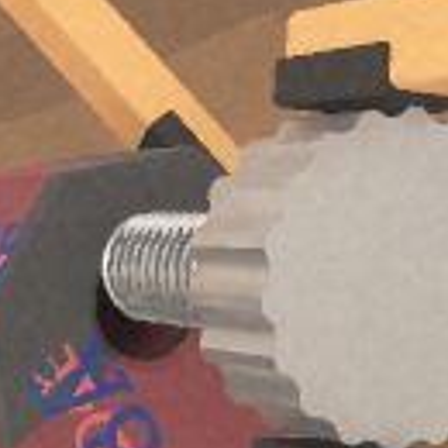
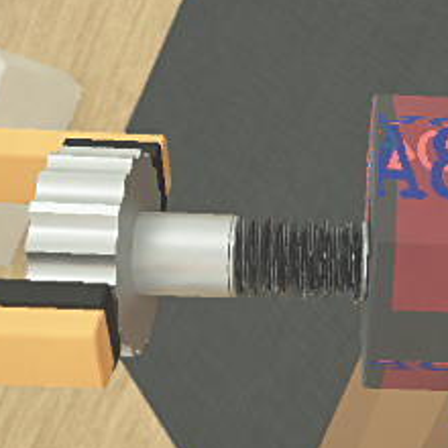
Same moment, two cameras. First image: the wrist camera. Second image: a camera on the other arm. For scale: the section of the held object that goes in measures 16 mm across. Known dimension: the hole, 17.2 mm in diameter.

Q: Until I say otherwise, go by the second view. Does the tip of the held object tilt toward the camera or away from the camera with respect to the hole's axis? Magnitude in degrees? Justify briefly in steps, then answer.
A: If it were straight, the held object would be seen about 88° from end-on
It's seen about 88° from end-on
Its rear end leans 88 - 88 = 0°
Answer: 0°
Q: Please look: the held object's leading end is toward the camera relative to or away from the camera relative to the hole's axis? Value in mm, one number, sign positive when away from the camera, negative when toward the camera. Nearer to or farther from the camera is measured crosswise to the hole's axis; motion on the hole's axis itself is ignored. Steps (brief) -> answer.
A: The second view: tip at (367, 261), hole at (368, 250)
The first view: tip at (146, 266), hole at (152, 303)
Let g be the gap along the axis, d the offset away from the second view's camera, and s the offset downward in the second view
s ≈ 2.3 mm
In the second view it looks 0.0 mm out along the axis: 1.0 g + 0.03 d = 0.0
In the first view it looks -5.3 mm across the axis (down is positive): 0.75 d - 0.66 s = -5.3
Solving: g = 0.2 mm, d = -5.0 mm
Answer: -5.0
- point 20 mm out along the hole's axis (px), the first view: (228, 311)
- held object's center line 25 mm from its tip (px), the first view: (243, 271)
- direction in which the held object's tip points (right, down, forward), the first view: [-0.45, -0.06, 0.89]
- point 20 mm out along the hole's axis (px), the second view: (264, 245)
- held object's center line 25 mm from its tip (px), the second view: (234, 256)
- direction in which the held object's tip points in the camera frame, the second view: [1.00, 0.04, 0.03]
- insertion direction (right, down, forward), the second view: [1.00, 0.04, 0.03]
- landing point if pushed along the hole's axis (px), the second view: (368, 261)
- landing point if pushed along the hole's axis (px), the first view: (146, 266)
